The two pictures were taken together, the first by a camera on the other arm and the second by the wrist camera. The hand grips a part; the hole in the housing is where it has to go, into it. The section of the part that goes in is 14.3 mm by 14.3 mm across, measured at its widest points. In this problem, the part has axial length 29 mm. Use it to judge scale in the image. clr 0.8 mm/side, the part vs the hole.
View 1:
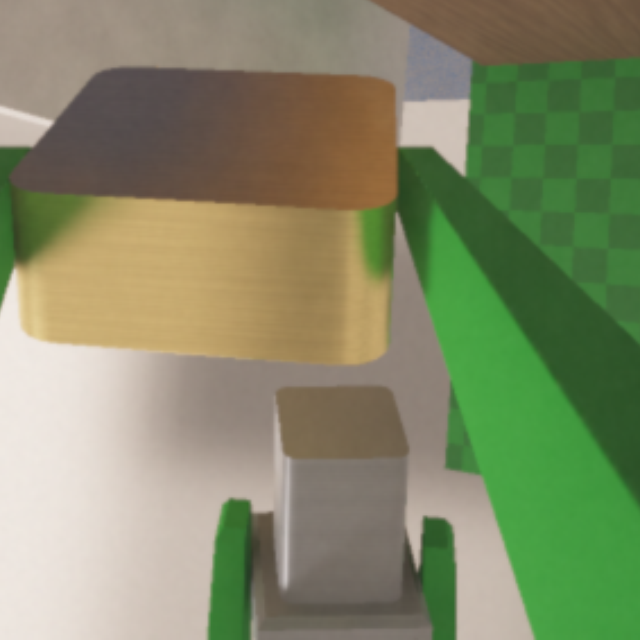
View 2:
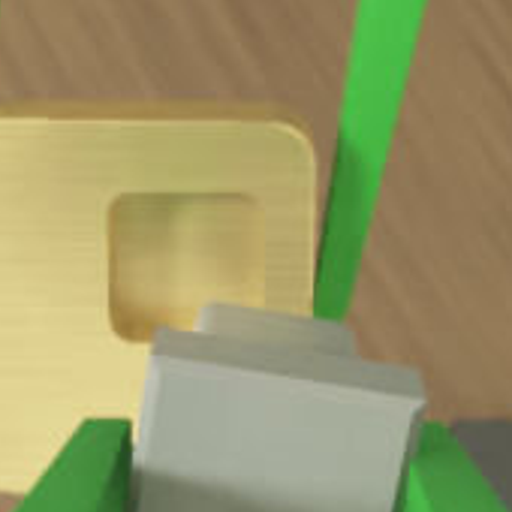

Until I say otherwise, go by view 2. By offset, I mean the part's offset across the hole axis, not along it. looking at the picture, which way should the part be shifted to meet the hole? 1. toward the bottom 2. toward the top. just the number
2
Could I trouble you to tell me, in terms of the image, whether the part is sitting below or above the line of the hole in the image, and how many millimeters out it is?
Below, 6.1 mm
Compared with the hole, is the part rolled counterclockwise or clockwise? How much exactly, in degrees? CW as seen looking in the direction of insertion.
Clockwise, 9 degrees
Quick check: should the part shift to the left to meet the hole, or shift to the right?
It should shift to the left.
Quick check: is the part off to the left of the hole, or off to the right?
It's off to the right.
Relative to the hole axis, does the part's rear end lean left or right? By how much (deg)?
0 degrees
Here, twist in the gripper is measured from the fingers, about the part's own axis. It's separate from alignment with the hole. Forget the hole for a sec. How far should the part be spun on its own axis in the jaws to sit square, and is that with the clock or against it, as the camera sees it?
9 degrees against the clock
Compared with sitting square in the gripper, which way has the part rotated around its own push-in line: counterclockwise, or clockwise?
It has rotated clockwise, by 9 degrees.
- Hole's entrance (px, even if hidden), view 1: (265, 284)
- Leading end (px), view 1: (339, 420)
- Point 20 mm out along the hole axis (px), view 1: (263, 443)
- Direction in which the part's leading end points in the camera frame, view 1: [0.00, -0.95, -0.32]
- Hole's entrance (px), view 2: (185, 269)
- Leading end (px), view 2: (265, 386)
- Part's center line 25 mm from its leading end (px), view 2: (264, 489)
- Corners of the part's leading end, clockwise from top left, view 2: (200, 298), (357, 325), (327, 471), (175, 446)
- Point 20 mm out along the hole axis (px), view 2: (173, 320)
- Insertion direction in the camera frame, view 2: [0.02, -0.27, 0.96]
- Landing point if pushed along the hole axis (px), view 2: (265, 326)
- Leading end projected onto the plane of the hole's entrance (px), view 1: (345, 263)
